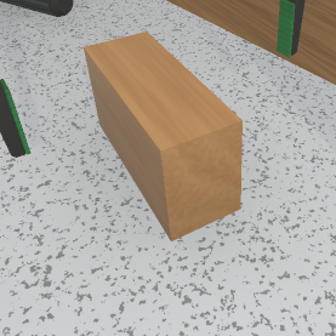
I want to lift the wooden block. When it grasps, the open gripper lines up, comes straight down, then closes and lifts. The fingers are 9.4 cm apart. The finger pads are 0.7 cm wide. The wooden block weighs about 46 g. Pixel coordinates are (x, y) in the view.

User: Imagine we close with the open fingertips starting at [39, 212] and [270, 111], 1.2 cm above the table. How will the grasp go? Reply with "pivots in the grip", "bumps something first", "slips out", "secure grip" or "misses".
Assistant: secure grip
